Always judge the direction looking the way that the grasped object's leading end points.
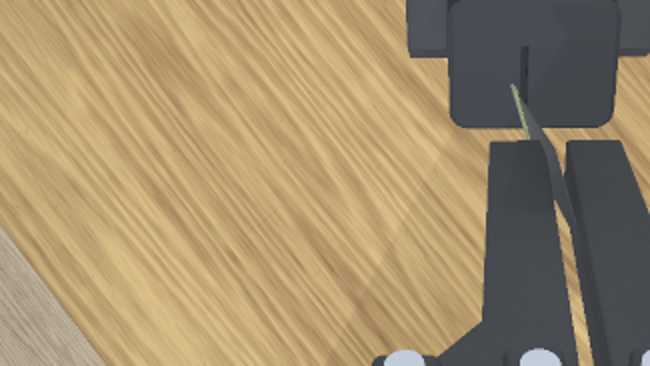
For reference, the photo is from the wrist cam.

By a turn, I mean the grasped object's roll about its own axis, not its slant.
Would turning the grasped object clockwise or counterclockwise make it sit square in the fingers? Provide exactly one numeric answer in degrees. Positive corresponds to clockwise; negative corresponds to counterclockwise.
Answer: 16.1
